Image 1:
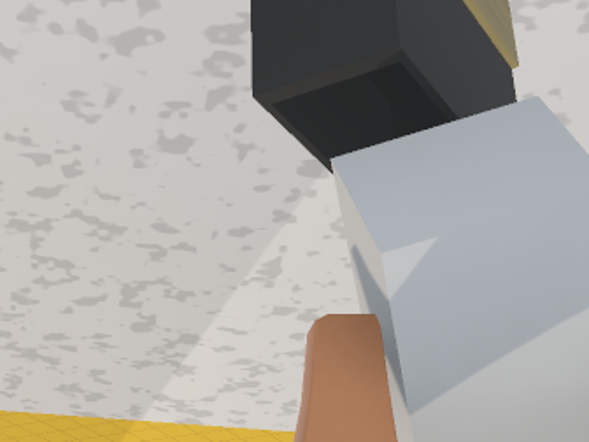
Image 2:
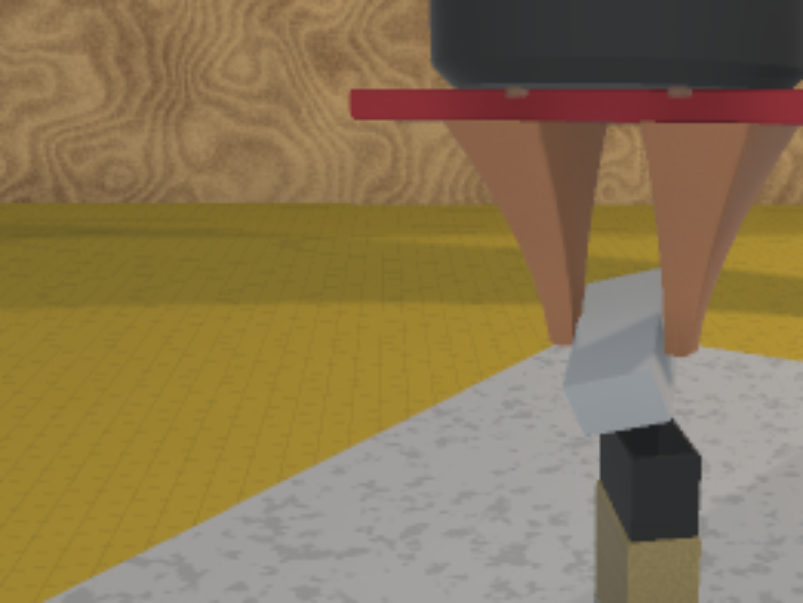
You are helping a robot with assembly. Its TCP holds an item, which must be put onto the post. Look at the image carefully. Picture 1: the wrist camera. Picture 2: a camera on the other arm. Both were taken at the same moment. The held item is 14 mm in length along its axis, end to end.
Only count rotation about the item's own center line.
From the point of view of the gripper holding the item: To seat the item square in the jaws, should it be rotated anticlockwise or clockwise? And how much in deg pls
clockwise, 16.4°
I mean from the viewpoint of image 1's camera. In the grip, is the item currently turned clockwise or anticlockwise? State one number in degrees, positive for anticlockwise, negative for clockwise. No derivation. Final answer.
16.4
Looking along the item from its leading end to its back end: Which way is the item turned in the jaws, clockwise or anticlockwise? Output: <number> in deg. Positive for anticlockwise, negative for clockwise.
-16.4
